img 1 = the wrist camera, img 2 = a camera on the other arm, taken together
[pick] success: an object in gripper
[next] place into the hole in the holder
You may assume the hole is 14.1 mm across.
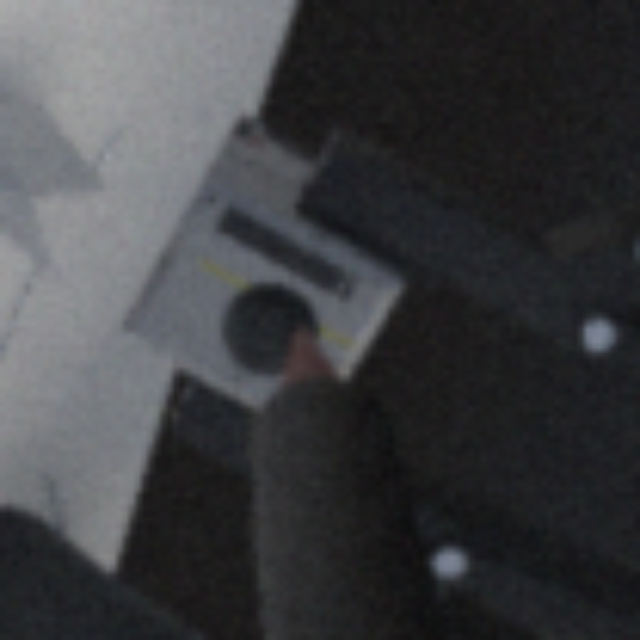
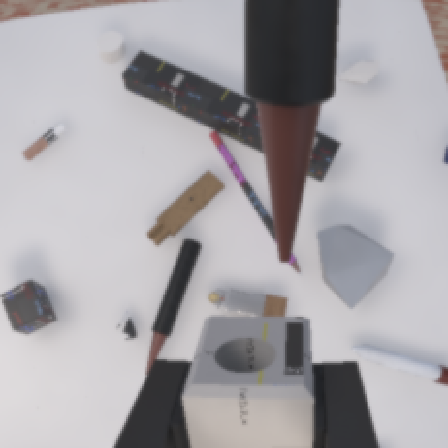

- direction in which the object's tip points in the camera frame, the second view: [-0.03, 0.86, 0.51]
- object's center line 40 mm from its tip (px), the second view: (290, 57)
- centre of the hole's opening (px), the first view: (270, 330)
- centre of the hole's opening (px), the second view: (245, 354)
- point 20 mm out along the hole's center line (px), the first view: (257, 376)
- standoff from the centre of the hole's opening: 24.5 mm

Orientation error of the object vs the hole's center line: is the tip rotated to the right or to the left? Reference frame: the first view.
left

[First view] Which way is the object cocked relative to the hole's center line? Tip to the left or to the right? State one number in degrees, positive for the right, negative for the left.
-7.3

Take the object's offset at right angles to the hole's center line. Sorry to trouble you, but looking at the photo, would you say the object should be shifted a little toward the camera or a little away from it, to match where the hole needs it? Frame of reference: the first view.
away
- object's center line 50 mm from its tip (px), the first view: (332, 507)
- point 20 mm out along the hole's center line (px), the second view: (240, 275)

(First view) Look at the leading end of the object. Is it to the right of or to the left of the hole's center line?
right
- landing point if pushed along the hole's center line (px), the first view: (314, 283)
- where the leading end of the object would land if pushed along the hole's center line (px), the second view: (285, 359)
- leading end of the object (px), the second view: (284, 259)
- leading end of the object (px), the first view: (302, 337)
